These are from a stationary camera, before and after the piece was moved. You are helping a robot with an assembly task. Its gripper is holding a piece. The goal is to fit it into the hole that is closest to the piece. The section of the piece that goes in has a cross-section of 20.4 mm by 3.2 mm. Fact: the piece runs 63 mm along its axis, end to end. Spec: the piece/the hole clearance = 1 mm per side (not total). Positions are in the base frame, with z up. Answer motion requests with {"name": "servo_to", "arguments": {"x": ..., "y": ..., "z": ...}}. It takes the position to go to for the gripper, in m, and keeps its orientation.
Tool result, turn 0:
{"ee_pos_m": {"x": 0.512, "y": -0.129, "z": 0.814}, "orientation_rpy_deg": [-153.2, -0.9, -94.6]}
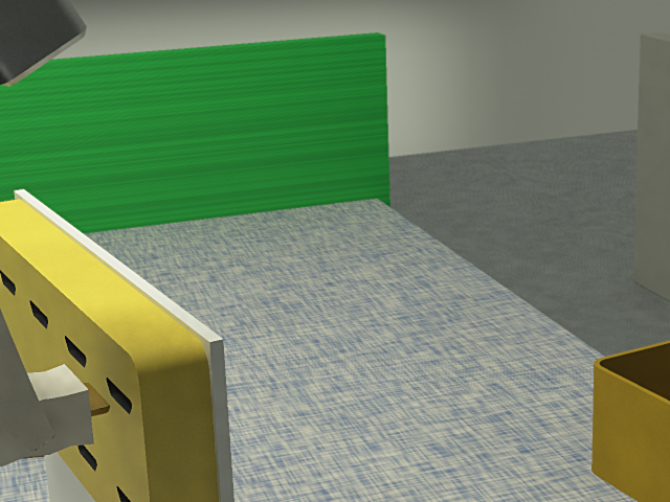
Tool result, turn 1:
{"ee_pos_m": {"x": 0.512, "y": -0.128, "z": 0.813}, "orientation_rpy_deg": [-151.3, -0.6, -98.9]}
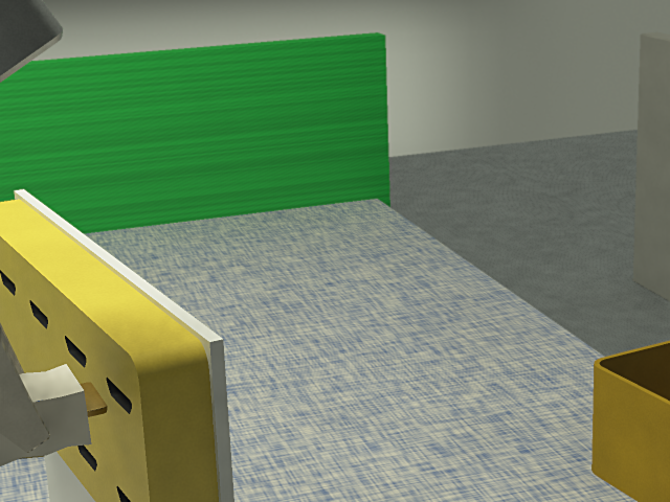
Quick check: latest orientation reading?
[-151.3, -0.6, -98.9]

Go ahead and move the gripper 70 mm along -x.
{"name": "servo_to", "arguments": {"x": 0.442, "y": -0.128, "z": 0.813}}
